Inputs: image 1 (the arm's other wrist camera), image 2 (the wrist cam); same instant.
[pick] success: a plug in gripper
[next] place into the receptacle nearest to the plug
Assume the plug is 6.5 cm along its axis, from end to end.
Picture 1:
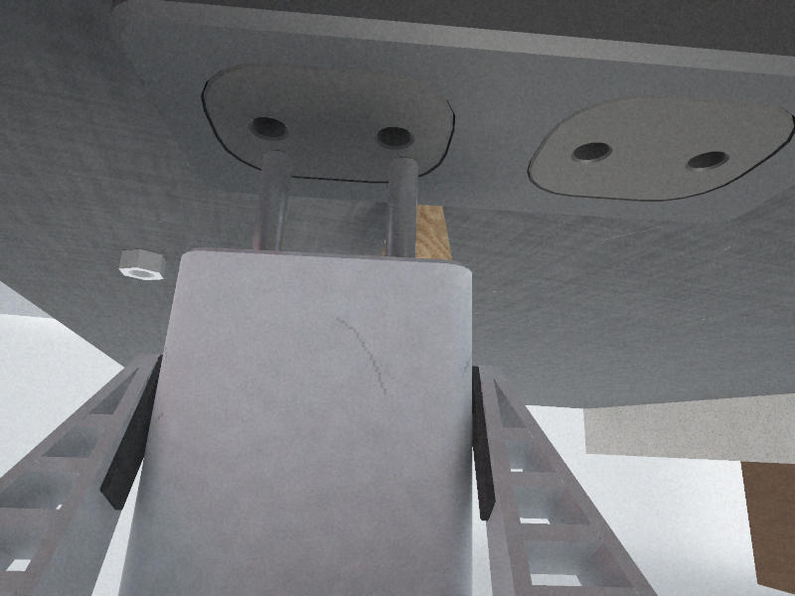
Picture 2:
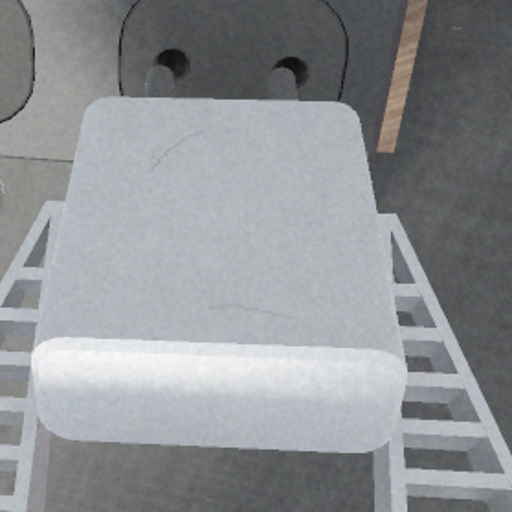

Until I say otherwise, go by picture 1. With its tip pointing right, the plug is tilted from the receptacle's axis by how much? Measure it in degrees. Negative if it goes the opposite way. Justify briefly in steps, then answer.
Tip at (341, 159)
50 mm back along its center line: (309, 515)
If it were straight, that would be at (316, 513)
The difference has a component of 6.6 px left
At about 8.17 px/mm, that's 6.6 / 8.17 = 0.8 mm
Its tail end leans asin(0.8 / 50) = 1° that way, so its tip points right
Final answer: 1
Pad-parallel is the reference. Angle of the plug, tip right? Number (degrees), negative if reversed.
1
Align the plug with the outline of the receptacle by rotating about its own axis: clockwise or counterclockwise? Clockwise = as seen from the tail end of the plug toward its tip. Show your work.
Across its tip, its midline runs from (265, 155) to (418, 163)
Matched to the receptacle, that would run from (264, 153) to (417, 165)
So it's rolled about 3° counterclockwise
Final answer: clockwise
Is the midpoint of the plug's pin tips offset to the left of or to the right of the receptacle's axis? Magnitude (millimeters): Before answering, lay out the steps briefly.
Tip at (341, 159), receptacle at (332, 134)
Gap along the axis ≈ 3.9 mm
Pushed straight in, it lands at (343, 137)
Its miss has a component of 11.3 px right
Scale that way ≈ 6.6 px/mm
Offset = 11.3 / 6.6 = 1.7 mm
Final answer: right, 1.7 mm
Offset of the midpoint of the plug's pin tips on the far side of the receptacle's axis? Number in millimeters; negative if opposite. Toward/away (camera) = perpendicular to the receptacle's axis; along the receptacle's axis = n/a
0.4
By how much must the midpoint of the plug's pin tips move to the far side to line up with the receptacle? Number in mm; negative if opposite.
-0.4
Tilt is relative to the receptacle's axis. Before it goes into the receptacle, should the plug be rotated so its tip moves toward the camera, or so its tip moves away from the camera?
It should be rotated so its tip moves toward the camera.
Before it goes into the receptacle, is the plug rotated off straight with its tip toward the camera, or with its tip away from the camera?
It's rotated with its tip away from the camera.
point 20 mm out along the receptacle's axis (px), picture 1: (322, 257)
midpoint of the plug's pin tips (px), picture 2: (220, 76)
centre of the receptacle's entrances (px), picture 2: (231, 69)
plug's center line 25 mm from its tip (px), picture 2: (219, 171)
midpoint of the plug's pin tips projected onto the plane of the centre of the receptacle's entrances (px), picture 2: (220, 65)
